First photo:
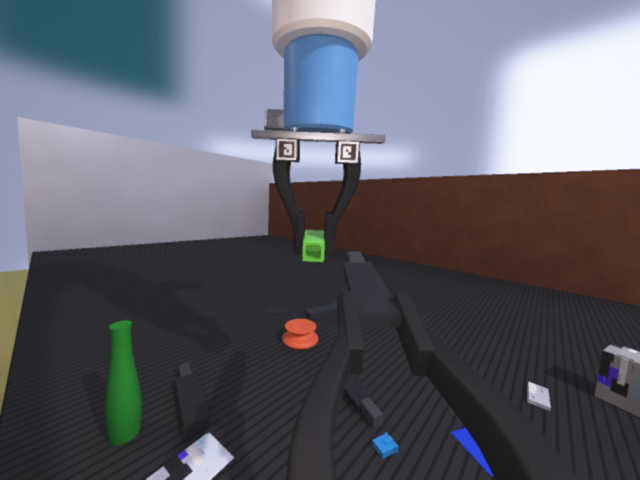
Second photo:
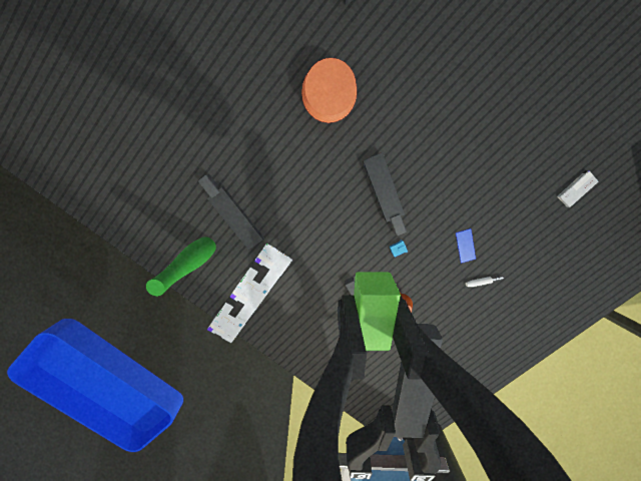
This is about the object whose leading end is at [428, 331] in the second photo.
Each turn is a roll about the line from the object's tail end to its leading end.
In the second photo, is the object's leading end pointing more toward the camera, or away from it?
Toward

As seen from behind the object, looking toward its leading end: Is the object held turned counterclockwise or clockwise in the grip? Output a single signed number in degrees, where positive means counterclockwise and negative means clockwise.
0
